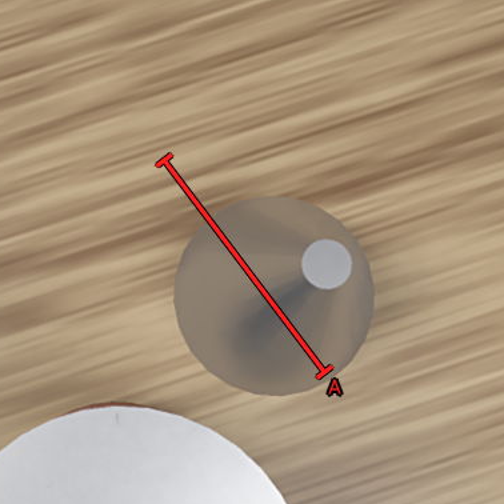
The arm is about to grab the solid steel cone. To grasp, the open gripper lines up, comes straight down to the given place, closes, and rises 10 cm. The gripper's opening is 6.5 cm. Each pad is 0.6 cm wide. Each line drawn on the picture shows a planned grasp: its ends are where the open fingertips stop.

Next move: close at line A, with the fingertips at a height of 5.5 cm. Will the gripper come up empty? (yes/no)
yes
